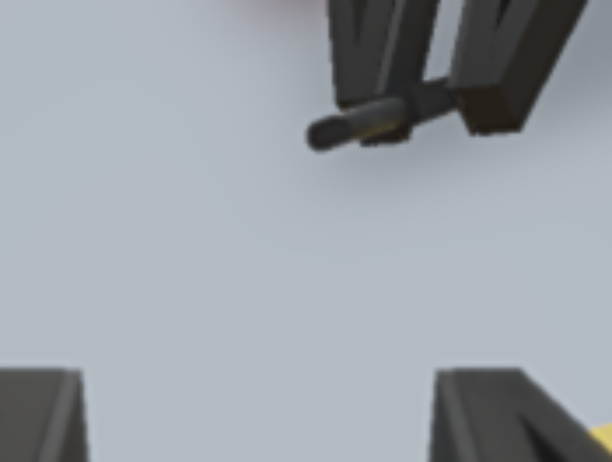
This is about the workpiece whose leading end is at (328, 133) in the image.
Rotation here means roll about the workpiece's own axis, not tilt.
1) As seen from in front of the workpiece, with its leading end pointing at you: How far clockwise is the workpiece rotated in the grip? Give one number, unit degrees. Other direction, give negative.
-13
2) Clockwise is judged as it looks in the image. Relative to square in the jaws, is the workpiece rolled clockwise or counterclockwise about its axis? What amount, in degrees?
counterclockwise, 13°
